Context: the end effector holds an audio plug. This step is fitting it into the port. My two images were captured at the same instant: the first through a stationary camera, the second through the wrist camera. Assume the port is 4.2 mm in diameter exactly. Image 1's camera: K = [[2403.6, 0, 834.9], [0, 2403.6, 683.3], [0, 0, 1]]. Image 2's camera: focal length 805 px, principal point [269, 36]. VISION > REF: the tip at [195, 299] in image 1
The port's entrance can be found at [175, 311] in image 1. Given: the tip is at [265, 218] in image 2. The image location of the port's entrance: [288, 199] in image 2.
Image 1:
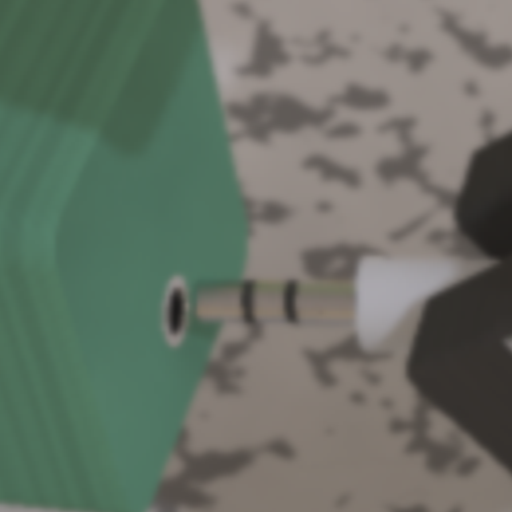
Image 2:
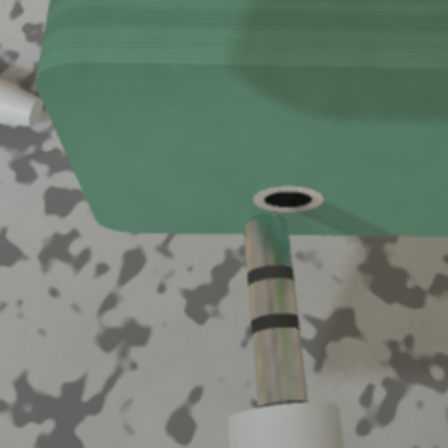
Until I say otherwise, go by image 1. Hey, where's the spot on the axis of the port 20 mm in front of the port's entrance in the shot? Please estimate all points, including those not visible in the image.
[409, 335]
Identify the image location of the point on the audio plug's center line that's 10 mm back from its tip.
[316, 302]
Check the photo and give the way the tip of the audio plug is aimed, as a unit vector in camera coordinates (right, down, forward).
[-1.00, -0.03, 0.00]
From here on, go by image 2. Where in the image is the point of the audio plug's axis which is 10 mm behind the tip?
[277, 352]
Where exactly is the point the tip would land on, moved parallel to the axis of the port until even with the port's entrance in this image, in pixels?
[265, 183]
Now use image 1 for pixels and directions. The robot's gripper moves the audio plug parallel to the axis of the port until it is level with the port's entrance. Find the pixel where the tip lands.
[160, 296]
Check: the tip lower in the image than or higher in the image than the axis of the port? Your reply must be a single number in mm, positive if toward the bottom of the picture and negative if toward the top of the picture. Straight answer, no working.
-1.1
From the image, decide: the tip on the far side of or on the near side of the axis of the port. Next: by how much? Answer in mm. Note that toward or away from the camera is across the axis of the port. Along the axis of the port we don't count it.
4.0 mm to the near side
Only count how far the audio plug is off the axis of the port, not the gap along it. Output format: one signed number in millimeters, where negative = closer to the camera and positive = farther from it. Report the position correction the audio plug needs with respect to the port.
4.0
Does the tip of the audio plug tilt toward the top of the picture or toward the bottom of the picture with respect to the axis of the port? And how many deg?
4° down
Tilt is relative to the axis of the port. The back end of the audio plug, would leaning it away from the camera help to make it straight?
No
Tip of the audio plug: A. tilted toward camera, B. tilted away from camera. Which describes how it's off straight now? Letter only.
A
